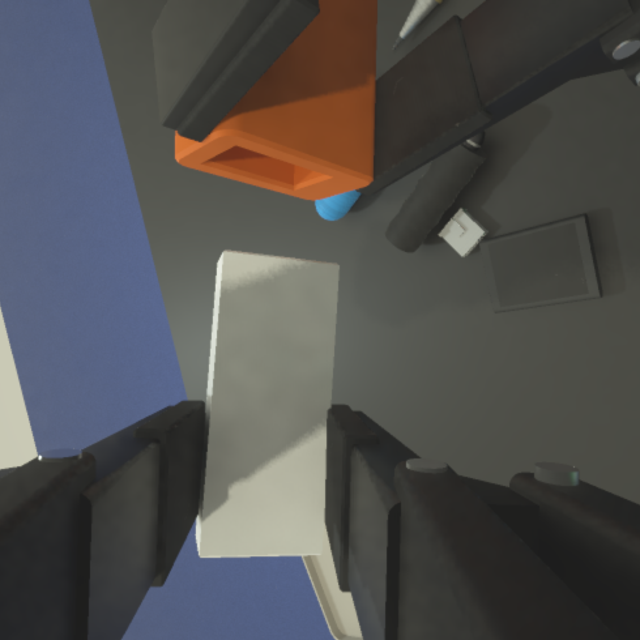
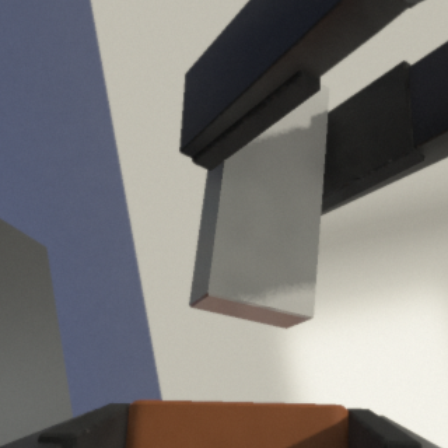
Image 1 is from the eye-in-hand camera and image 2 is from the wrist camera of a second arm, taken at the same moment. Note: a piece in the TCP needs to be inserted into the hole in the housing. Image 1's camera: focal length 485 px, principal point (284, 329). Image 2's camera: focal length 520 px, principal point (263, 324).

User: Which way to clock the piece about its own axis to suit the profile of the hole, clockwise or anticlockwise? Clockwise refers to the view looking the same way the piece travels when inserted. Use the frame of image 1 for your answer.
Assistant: clockwise
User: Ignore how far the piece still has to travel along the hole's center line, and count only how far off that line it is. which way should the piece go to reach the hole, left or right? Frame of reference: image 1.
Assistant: left
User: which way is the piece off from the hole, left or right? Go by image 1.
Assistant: right
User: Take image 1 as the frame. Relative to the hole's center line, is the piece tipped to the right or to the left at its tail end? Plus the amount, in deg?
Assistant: left, 2.4°
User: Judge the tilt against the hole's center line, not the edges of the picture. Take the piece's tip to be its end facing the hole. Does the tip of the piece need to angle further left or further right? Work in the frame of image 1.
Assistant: Further left
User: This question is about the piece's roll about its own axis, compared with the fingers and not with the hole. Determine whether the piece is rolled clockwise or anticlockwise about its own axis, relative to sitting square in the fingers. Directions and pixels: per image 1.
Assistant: clockwise
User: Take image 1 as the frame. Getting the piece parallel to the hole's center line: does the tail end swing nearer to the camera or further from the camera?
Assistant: further
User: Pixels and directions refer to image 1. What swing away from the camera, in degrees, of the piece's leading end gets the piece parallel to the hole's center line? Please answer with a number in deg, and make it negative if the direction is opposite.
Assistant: -3.5
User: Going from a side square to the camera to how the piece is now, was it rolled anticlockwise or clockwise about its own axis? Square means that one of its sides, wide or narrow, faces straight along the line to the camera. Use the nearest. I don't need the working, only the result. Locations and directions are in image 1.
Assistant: clockwise
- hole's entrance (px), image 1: (268, 170)
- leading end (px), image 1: (277, 261)
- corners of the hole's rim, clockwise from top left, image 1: (205, 163), (237, 147), (327, 177), (293, 189)
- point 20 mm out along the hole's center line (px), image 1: (266, 250)
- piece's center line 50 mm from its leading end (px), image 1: (262, 468)
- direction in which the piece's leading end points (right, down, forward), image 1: [0.07, -0.99, 0.08]
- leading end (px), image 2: (251, 313)
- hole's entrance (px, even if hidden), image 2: (253, 409)
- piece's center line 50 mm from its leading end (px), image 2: (269, 136)
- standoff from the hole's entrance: 23 mm
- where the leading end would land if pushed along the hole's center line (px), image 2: (248, 407)
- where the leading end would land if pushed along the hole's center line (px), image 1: (279, 169)
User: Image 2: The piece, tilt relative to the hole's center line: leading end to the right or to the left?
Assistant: left
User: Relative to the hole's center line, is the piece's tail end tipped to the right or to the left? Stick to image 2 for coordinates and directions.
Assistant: right
